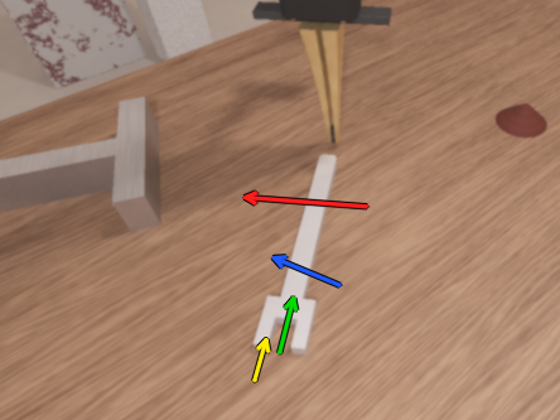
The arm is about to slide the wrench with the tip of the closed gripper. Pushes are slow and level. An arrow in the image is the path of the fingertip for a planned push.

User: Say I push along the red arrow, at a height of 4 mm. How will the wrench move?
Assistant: It slides, and turns counterclockwise by about 40° (seen from above).
